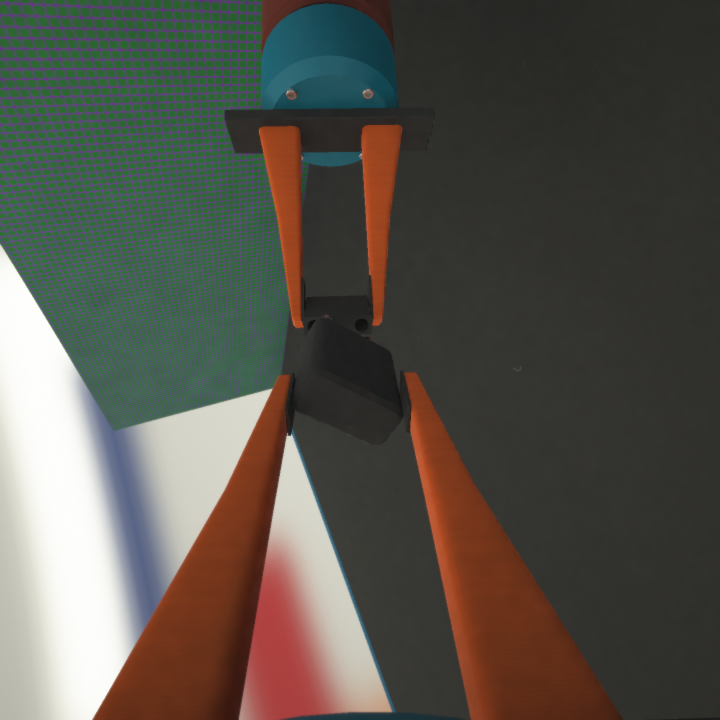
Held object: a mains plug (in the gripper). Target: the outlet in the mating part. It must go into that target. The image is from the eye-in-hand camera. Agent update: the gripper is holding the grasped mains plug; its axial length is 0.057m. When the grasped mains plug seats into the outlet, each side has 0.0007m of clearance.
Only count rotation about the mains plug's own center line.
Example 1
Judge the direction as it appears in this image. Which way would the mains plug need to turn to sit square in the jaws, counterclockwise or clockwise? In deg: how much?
Counterclockwise, 31°
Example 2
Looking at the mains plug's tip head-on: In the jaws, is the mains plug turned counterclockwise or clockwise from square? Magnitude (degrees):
Counterclockwise, 31°
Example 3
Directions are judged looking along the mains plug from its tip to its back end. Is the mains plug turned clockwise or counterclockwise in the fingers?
Counterclockwise
